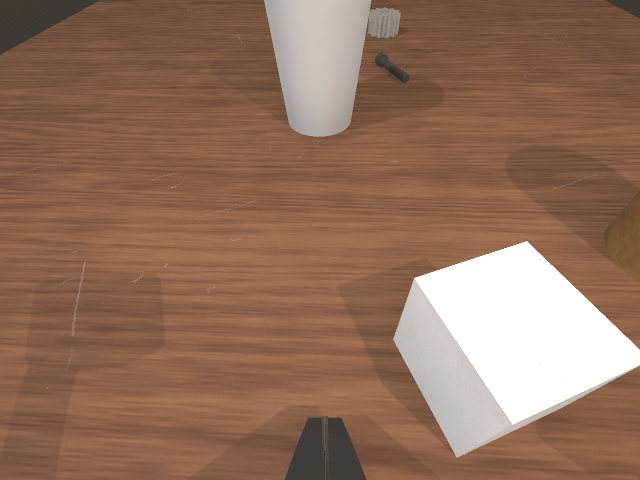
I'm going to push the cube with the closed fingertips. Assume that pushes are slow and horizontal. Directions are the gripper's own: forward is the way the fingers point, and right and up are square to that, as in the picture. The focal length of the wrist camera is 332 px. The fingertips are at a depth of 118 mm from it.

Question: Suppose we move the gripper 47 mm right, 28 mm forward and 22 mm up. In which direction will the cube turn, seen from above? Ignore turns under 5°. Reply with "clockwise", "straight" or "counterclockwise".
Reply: clockwise

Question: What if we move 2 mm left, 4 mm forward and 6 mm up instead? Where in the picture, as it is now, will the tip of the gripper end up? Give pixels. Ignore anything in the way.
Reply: (318, 402)

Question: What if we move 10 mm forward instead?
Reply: (324, 406)
